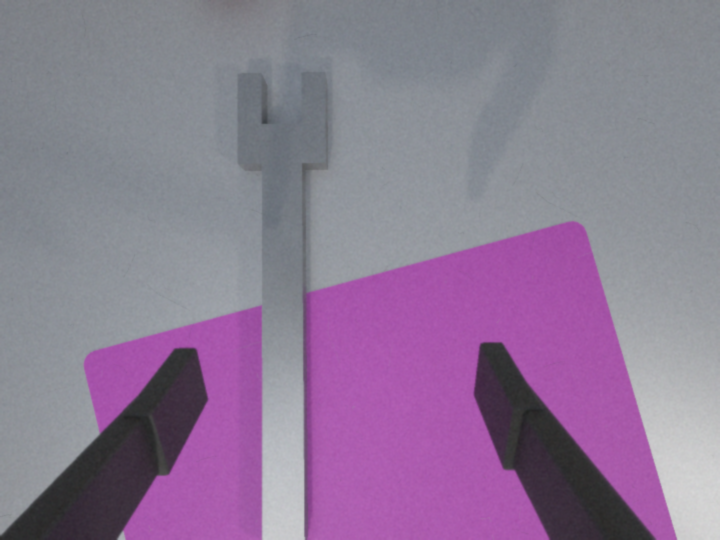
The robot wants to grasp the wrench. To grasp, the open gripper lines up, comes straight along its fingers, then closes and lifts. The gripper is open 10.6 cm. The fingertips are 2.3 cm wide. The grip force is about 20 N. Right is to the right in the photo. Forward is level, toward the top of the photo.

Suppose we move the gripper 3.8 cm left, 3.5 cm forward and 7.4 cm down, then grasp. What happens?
It's held firmly, and lifts cleanly.

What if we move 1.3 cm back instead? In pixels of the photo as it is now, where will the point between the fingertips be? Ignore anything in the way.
(339, 405)

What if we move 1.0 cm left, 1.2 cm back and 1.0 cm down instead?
(317, 395)
